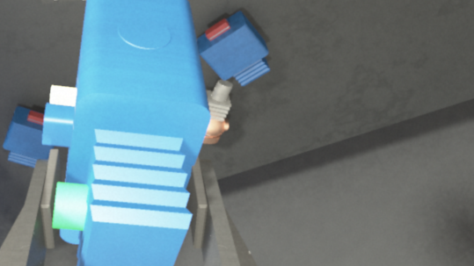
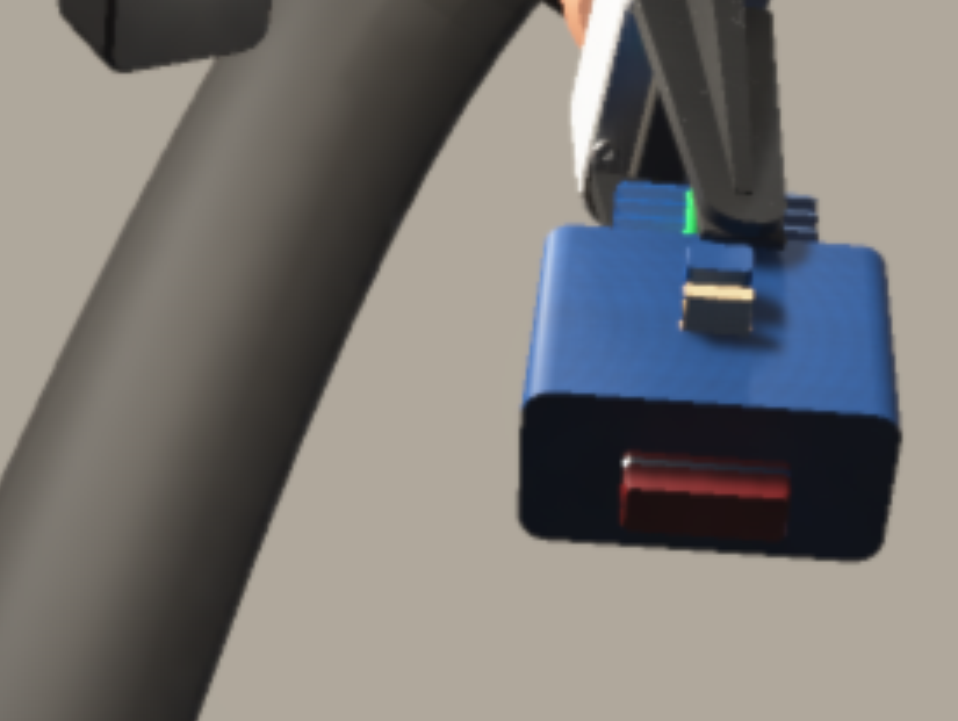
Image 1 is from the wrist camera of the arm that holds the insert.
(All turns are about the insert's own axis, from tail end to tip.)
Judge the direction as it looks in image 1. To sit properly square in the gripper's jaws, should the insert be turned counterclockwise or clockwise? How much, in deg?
counterclockwise, 8.7°
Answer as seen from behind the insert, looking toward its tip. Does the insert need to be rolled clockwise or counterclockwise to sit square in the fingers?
counterclockwise
